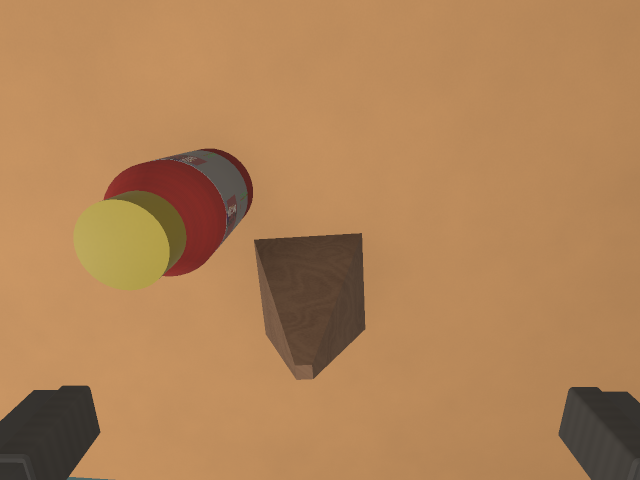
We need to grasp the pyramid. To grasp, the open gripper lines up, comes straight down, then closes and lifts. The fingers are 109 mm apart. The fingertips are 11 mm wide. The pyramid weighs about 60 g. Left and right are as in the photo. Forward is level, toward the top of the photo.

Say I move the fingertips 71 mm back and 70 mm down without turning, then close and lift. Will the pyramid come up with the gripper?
No.

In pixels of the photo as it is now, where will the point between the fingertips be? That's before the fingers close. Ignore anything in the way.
(324, 422)
